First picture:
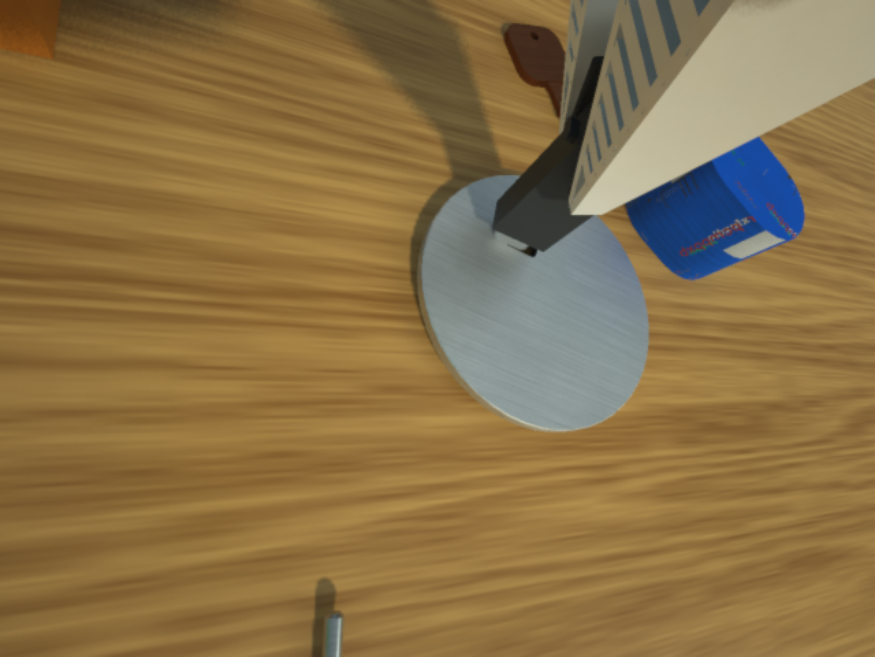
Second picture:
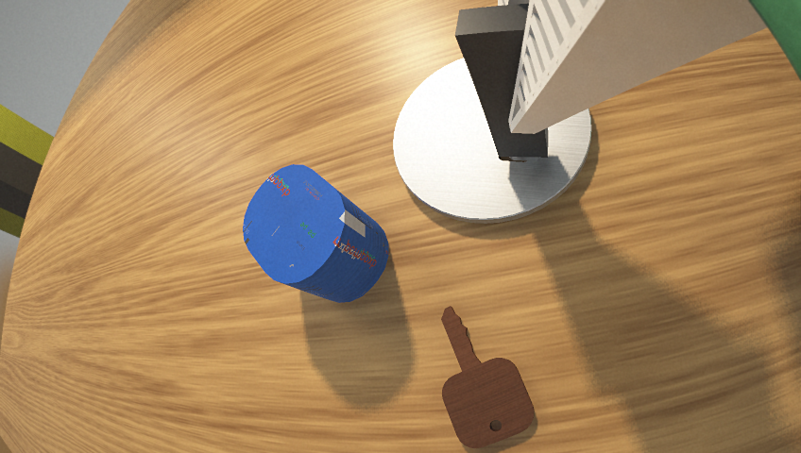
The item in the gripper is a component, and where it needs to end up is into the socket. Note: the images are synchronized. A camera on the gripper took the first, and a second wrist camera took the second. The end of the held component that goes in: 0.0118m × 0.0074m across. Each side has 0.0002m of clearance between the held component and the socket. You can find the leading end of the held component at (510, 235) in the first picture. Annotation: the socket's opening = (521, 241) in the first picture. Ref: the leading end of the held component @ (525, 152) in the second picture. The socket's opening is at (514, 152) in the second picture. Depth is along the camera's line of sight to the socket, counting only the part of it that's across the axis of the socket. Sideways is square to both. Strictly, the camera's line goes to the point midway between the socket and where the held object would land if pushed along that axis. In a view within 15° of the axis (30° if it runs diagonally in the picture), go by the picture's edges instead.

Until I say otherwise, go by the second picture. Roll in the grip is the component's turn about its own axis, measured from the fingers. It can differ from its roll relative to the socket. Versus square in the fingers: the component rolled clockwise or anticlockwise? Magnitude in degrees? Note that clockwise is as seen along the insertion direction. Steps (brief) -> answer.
Across its tip, its midline runs from (510, 152) to (539, 152)
Square in the fingers, that would run from (510, 155) to (539, 150)
So it's rolled about 13° clockwise
=> clockwise, 13°
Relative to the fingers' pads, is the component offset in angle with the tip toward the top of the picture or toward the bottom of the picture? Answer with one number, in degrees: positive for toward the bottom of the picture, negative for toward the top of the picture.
2
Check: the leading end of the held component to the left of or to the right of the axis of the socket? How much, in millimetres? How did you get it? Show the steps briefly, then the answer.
Tip at (525, 152), socket at (514, 152)
Gap along the axis ≈ 0.1 mm
Pushed straight in, it lands at (525, 152)
Its miss has a component of 10.7 px to the right
Scale that way ≈ 2.6 px/mm
Offset = 10.7 / 2.6 = 4.1 mm
=> right, 4.1 mm
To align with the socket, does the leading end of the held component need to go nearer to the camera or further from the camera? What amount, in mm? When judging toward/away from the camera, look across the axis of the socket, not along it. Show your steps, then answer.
The second picture: tip at (525, 152), socket at (514, 152)
The first picture: tip at (510, 235), socket at (521, 241)
Let g be the gap along the axis, d the offset away from the second picture's camera, and s the offset to the right in the second picture
s ≈ 4.1 mm
In the second picture it looks -1.0 mm out along the axis: 0.53 g + 0.85 d - 0.02 s = -1.0
In the first picture it looks -1.6 mm out along the axis: 0.7 g - 0.47 d - 0.54 s = -1.6
Solving: g = 0.1 mm, d = -1.1 mm
=> further, 1.1 mm
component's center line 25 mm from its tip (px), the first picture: (561, 190)
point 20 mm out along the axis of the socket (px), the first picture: (562, 207)
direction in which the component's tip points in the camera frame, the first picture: [-0.39, 0.29, 0.87]
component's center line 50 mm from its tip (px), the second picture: (503, 59)
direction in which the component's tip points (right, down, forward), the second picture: [0.38, 0.35, 0.86]
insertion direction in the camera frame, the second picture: [0.38, 0.35, 0.86]
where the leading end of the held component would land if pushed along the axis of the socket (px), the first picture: (510, 235)
